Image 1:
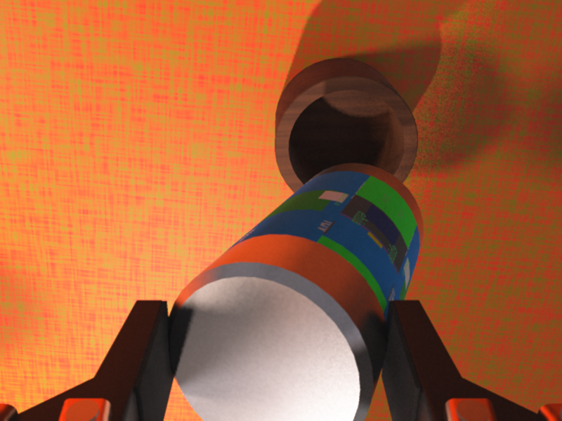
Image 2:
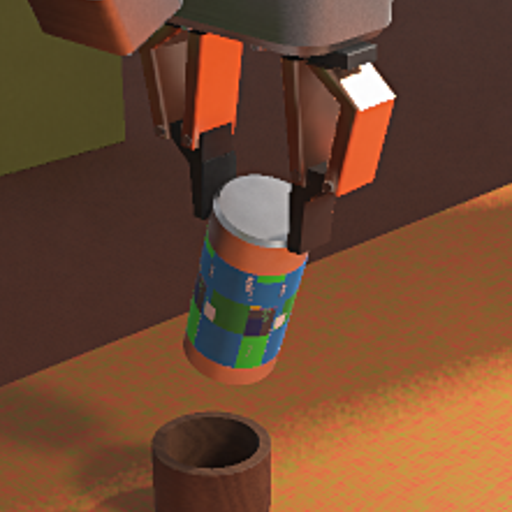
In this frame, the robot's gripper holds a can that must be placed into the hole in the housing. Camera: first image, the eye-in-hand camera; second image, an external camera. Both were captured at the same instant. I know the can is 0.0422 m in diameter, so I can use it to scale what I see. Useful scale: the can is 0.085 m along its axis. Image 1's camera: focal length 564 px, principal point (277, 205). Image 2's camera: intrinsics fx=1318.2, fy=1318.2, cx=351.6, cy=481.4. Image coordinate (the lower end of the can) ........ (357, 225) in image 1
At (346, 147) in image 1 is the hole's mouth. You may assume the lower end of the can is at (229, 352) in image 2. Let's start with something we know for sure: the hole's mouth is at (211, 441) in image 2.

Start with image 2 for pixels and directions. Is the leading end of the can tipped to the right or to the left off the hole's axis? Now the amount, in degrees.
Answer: 10.2° left
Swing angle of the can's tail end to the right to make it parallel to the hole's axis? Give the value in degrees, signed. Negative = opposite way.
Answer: -10.2
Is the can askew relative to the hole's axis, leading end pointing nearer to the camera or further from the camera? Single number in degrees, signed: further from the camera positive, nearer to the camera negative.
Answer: +18.5
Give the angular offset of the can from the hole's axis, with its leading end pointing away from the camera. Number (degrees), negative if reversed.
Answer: +18.5
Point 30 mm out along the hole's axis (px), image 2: (210, 385)
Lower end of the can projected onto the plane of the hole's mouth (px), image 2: (230, 431)
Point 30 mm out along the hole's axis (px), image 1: (356, 176)
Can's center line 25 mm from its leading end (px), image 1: (338, 253)
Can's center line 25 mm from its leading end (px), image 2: (239, 313)
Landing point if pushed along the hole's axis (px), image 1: (343, 177)
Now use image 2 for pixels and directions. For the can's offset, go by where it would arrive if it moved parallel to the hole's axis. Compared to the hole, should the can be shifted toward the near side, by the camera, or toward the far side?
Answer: Toward the near side, 8.7 mm.
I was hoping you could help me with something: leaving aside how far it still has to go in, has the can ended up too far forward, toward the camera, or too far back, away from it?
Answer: back
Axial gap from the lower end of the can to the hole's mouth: 41.8 mm
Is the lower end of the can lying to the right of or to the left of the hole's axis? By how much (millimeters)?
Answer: 8.6 mm right
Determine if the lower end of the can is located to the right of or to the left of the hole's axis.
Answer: Right
